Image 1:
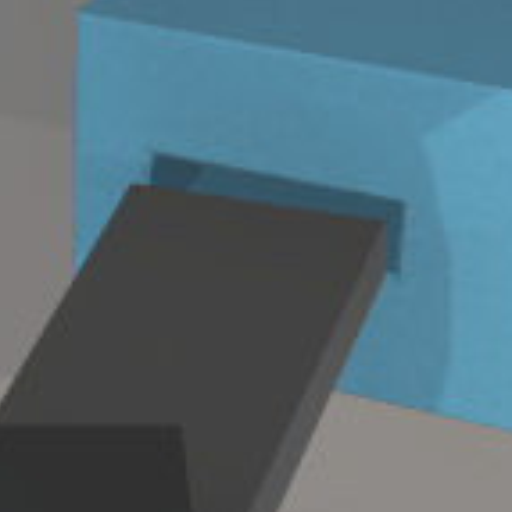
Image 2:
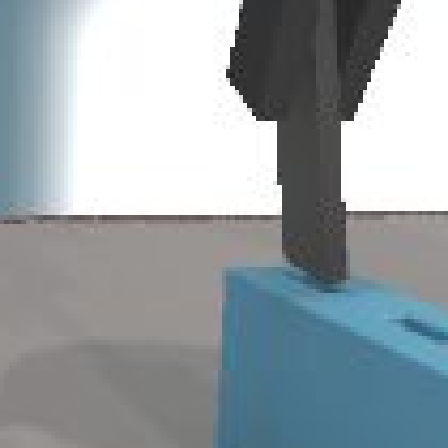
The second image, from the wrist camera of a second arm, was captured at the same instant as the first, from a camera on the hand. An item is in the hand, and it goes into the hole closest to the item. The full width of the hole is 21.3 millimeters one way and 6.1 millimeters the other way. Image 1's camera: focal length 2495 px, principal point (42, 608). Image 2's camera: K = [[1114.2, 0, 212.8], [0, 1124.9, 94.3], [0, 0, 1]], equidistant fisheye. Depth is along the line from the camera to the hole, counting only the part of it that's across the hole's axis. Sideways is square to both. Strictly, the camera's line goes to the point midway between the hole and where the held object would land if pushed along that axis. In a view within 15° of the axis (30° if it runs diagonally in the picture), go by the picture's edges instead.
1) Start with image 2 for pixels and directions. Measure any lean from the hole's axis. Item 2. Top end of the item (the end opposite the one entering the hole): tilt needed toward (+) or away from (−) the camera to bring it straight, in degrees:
-10°
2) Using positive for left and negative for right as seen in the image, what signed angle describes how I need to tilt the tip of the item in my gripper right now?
6°
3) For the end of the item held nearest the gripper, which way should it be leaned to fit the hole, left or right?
right
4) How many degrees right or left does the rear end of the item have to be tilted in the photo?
6° right.
